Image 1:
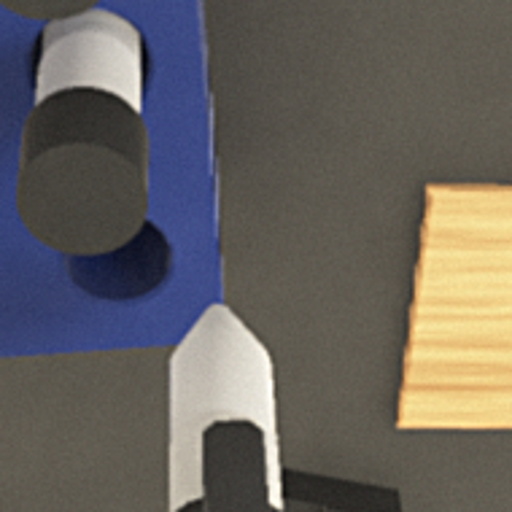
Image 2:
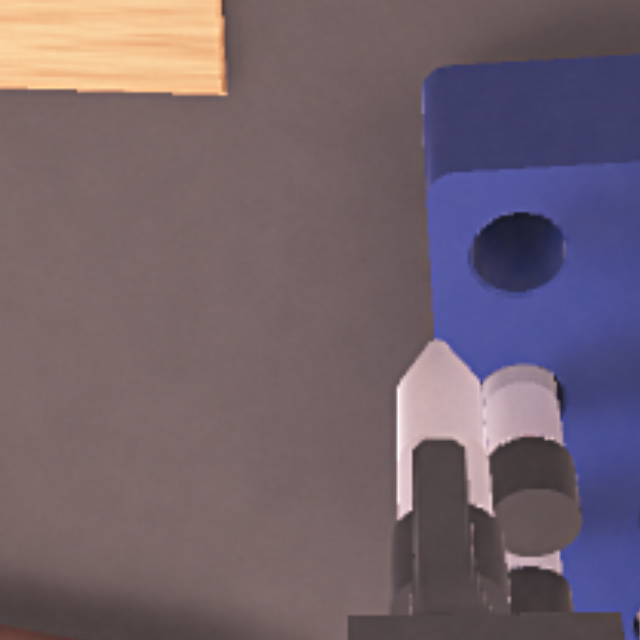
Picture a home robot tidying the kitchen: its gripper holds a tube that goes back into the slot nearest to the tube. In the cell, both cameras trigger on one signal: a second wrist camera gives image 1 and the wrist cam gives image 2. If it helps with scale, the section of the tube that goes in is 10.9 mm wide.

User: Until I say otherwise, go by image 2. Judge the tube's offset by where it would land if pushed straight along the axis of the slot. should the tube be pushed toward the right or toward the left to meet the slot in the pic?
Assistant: toward the right

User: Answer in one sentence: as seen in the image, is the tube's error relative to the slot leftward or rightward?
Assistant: Its error is leftward.

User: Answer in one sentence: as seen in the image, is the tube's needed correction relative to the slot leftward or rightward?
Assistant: Its needed correction is rightward.

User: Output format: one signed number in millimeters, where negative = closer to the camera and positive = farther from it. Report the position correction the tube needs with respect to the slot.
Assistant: -2.4

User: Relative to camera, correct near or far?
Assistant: Near
